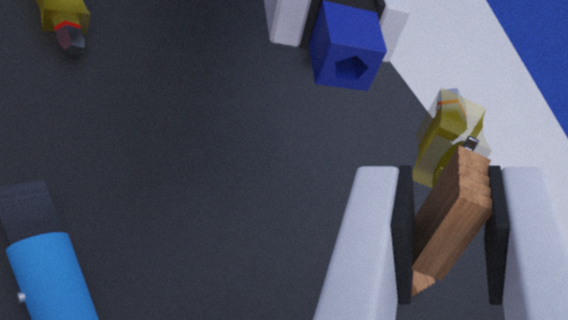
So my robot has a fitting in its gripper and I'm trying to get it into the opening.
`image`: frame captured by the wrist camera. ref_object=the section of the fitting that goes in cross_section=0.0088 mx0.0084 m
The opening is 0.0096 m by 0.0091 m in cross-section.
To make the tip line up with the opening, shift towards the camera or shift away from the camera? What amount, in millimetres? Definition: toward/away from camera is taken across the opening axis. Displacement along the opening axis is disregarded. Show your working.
Tip at (450, 97), opening at (350, 68)
Gap along the axis ≈ 7.5 mm
Pushed straight in, it lands at (443, 78)
Its miss has a component of 34.2 px away from the camera
Scale that way ≈ 2.4 px/mm
Offset = 34.2 / 2.4 = 14.3 mm
=> 14.3 mm towards
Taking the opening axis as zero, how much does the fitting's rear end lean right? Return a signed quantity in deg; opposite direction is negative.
-11
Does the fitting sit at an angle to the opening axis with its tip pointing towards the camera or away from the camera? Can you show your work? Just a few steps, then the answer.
If it were straight, the fitting would be seen about 52° from end-on
It's seen about 25° from end-on
Its rear end leans 52 - 25 = 27° towards the camera, so its tip points away from the camera
=> Away
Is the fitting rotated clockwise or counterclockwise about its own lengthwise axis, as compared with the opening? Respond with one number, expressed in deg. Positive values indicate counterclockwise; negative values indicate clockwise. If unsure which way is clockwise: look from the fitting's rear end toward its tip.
-3
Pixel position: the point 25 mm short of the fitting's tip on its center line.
(450, 140)
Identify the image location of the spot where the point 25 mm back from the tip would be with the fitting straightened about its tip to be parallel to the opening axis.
(474, 167)
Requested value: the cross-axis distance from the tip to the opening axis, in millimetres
28.6
